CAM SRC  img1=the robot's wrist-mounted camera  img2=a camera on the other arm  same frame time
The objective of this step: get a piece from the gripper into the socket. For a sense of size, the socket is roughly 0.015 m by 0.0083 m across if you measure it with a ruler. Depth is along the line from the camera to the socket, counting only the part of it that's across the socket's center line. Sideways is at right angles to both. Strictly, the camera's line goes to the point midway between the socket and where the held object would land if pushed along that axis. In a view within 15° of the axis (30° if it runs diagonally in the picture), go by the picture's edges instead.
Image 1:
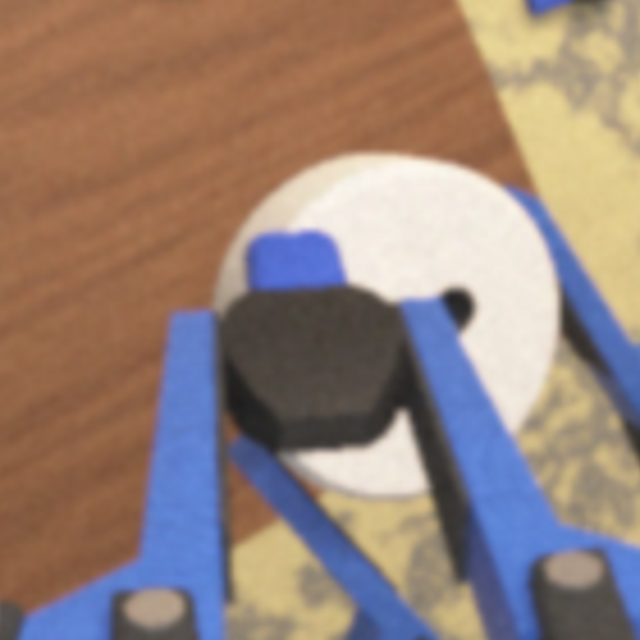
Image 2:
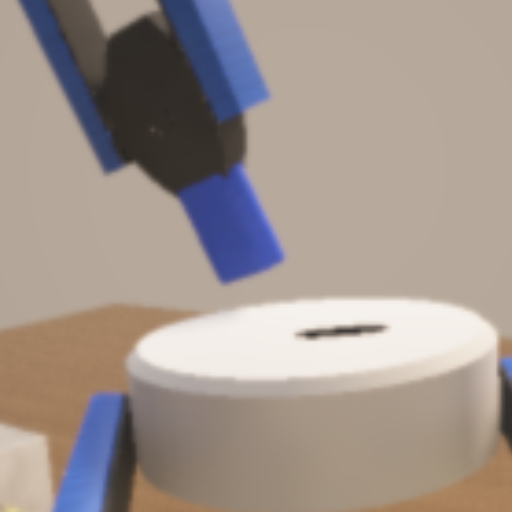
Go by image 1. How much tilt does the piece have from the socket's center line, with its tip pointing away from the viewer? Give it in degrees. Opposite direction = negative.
+8

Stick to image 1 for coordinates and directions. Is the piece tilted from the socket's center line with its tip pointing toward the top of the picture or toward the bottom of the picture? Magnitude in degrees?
Up, 20°

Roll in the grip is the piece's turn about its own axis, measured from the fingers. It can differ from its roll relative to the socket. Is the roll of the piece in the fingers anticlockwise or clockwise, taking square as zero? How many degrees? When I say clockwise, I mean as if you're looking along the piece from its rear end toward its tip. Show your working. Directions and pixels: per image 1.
Across its tip, its midline runs from (246, 255) to (336, 249)
Square in the fingers, that would run from (246, 255) to (336, 249)
So it's rolled about 0°
=> 0°

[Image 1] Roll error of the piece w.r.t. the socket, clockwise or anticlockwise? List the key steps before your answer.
Across its tip, its midline runs from (246, 255) to (336, 249)
Matched to the socket, that would run from (255, 278) to (328, 227)
So it's rolled about 34° clockwise
=> Clockwise

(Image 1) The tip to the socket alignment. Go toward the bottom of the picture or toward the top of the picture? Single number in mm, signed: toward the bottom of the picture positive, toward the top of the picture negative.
+0.8

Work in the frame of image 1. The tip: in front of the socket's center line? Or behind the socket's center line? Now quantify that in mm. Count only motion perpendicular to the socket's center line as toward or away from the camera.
In front, 31.5 mm

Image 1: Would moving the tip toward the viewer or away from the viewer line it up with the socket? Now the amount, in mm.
Away, 31.5 mm

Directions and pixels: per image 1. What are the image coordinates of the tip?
(291, 252)

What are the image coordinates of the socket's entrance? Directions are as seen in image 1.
(440, 323)

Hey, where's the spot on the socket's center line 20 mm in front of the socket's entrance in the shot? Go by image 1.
(502, 350)

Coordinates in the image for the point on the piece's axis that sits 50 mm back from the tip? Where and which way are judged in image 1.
(325, 433)

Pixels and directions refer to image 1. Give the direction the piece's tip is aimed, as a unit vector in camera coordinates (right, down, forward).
[-0.06, -0.23, 0.97]

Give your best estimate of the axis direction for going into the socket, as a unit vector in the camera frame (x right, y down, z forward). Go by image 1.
[-0.33, 0.01, 0.94]

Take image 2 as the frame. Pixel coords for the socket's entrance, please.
(341, 331)

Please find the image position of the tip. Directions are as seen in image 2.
(253, 271)

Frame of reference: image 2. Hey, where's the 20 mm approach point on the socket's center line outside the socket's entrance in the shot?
(332, 202)

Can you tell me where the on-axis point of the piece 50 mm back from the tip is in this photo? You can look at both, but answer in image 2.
(134, 23)

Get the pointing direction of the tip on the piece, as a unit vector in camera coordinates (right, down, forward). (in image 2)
[0.42, 0.90, 0.08]

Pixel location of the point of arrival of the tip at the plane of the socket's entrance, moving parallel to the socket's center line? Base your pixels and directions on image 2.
(255, 304)

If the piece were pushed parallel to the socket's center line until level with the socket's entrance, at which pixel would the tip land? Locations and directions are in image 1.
(277, 246)

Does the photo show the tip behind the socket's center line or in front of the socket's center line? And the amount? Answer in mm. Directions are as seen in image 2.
Behind, 28.2 mm

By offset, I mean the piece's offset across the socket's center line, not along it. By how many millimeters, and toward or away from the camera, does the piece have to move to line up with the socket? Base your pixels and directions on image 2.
28.2 mm toward the camera.
